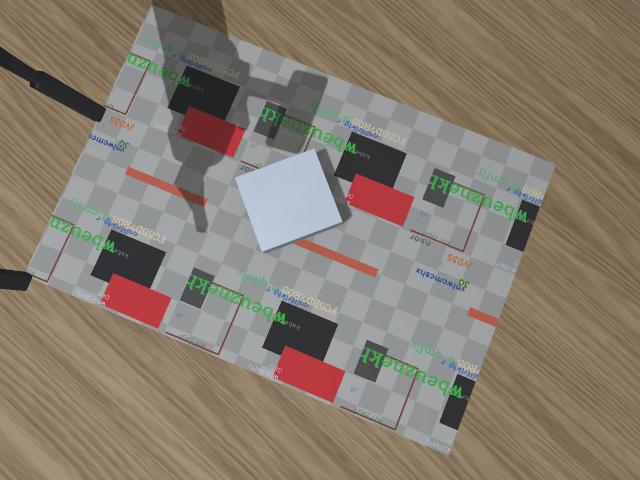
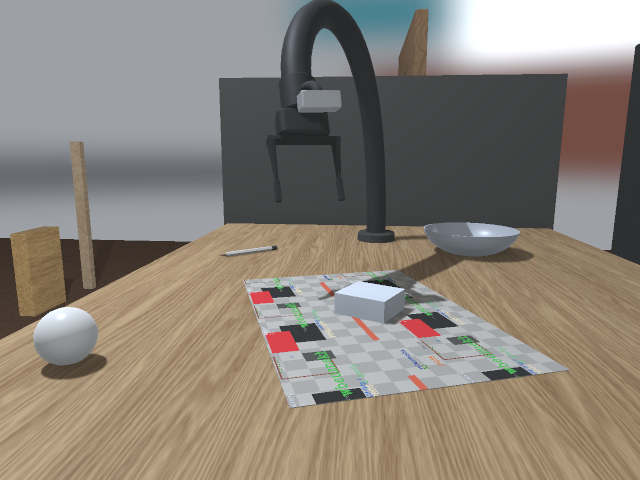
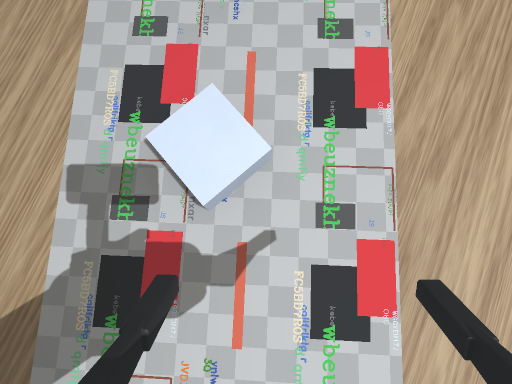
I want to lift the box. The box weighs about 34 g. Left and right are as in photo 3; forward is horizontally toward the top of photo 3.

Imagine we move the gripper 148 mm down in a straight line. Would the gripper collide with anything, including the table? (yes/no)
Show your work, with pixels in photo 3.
Path of the gripper's tip: (295, 285) to (280, 267)
Height above the table: 141 mm to -8 mm
After 139 mm, a finger hits the table at (225, 270).
Answer: yes
